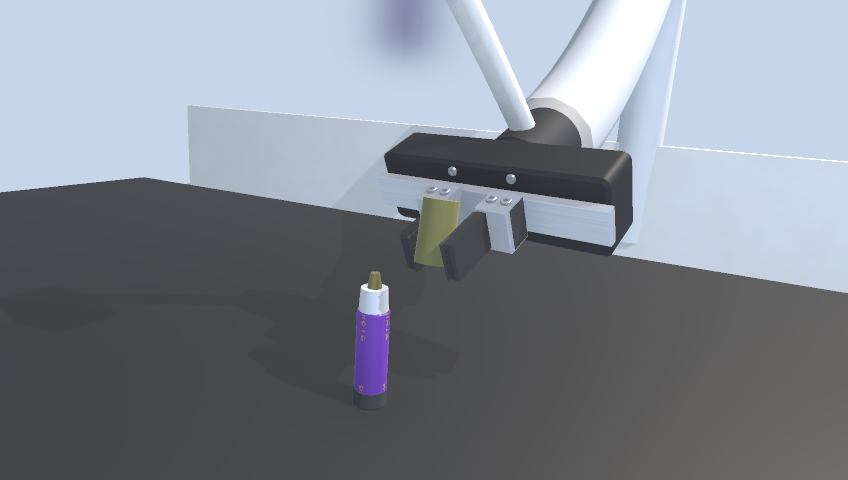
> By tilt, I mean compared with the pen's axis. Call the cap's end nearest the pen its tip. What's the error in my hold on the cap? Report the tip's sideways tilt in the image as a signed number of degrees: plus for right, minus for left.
-5°
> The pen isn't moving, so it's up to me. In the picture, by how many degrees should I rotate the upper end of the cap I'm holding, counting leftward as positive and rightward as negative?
5°
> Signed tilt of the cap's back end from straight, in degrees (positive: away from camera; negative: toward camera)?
+8°
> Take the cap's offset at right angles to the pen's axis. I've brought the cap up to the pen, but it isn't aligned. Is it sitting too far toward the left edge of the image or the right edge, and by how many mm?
The right edge, 26.4 mm
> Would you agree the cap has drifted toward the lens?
Yes
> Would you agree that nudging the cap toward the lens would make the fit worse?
Yes
